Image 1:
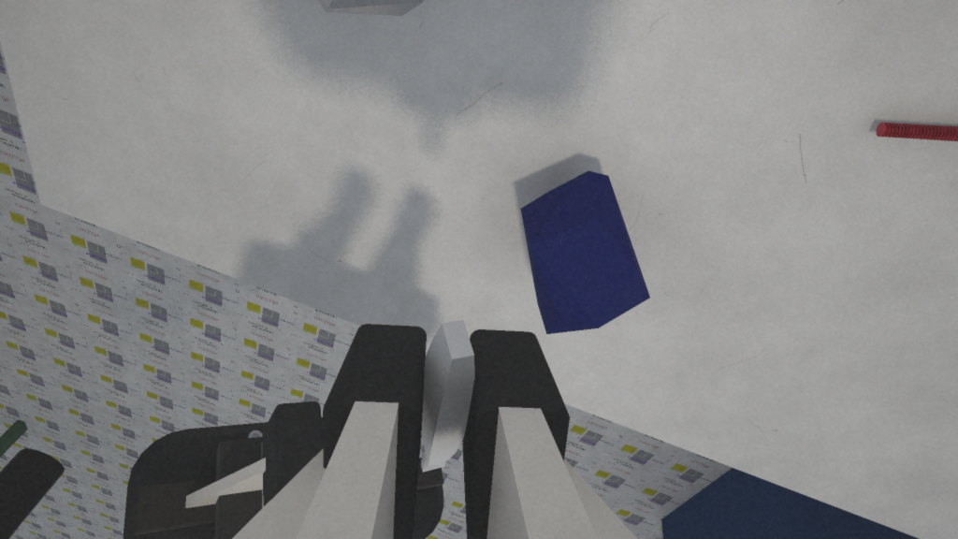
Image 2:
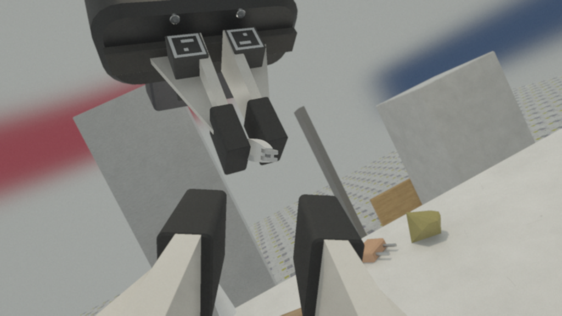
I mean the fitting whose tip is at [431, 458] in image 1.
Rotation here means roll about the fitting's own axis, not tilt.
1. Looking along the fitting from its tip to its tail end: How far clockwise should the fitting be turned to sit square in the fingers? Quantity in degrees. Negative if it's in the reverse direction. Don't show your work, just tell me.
-16
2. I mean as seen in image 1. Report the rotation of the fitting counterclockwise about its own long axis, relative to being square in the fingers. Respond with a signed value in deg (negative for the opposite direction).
16
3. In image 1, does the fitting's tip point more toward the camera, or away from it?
Away
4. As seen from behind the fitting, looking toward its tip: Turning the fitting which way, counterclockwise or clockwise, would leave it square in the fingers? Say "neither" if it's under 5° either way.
Clockwise
